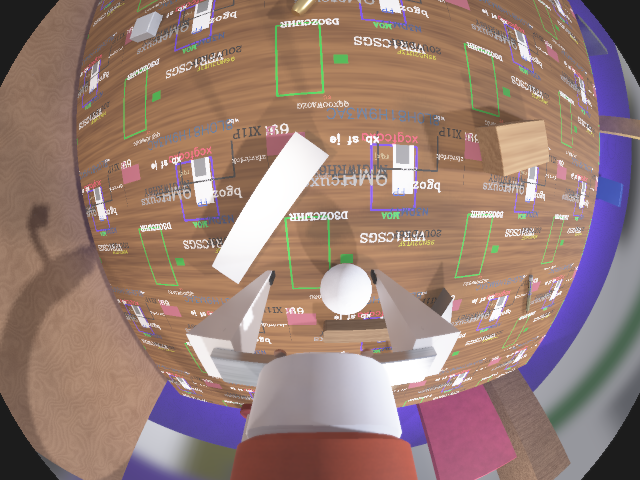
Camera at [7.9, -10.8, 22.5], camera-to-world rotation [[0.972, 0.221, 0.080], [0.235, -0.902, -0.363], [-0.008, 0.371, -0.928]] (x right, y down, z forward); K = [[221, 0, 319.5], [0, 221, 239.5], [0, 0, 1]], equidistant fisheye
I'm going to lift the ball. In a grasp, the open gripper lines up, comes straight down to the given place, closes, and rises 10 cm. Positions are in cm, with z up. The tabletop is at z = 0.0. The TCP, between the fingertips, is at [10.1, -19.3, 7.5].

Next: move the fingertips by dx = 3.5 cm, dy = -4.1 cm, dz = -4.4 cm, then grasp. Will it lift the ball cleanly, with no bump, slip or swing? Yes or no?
Yes
